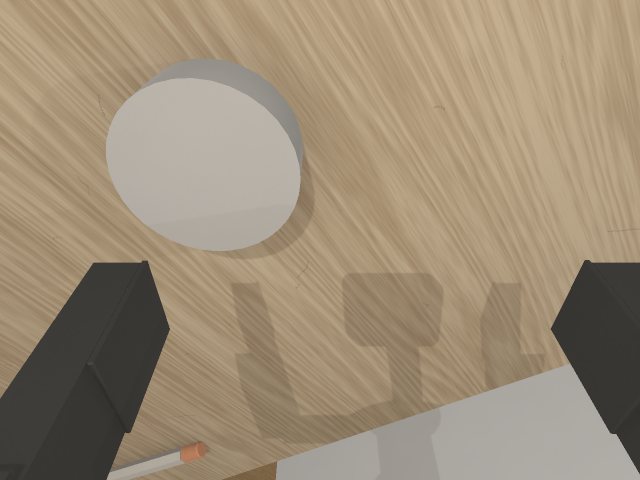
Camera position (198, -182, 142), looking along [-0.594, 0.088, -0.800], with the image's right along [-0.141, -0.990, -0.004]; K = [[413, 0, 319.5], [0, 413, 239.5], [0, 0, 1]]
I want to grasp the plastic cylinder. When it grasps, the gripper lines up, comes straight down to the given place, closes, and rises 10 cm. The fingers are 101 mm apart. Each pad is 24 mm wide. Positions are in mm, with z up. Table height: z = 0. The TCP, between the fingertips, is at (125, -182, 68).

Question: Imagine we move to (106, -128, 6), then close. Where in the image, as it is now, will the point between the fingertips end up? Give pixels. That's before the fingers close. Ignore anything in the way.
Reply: (220, 233)

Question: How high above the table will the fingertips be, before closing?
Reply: 6 mm

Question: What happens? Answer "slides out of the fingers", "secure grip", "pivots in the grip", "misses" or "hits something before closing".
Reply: slides out of the fingers

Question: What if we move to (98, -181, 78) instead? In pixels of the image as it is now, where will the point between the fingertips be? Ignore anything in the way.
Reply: (369, 392)

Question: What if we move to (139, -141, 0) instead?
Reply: (232, 150)

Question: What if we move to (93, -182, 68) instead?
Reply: (370, 372)

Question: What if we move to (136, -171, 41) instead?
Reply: (313, 203)

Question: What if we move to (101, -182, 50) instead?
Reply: (363, 309)

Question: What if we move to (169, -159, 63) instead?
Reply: (226, 134)

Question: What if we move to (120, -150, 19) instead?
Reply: (263, 216)
